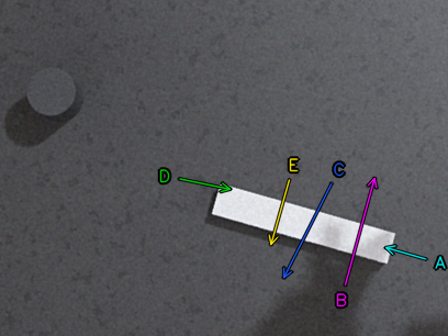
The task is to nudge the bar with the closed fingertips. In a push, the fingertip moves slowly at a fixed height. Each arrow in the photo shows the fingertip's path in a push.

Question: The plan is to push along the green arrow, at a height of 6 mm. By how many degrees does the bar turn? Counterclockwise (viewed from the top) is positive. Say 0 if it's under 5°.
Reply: 0
